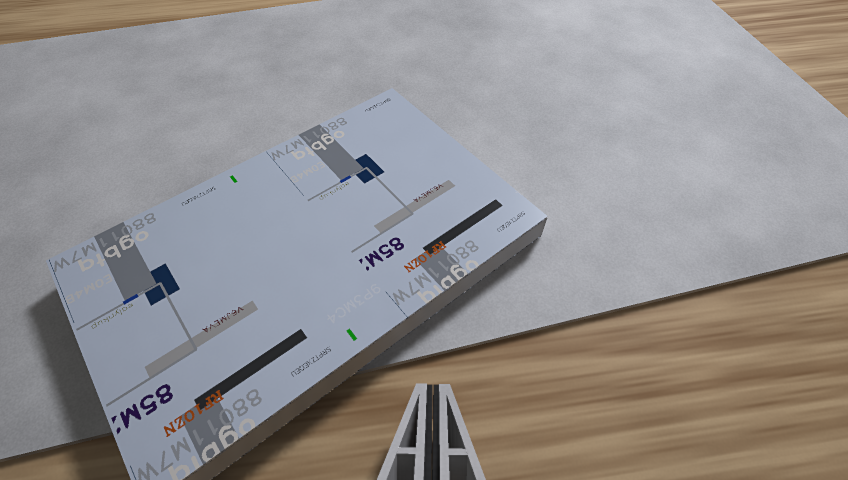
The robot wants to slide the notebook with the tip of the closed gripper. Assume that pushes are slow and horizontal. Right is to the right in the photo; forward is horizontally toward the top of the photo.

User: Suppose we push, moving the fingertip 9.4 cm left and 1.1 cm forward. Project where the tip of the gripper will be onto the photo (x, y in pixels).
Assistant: (137, 371)

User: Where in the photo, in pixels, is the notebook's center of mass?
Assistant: (307, 247)

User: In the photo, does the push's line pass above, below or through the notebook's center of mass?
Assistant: Below it

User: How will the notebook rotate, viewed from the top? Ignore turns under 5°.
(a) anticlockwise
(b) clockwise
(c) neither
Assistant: b

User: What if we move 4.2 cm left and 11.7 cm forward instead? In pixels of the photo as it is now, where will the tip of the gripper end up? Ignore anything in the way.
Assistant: (334, 139)
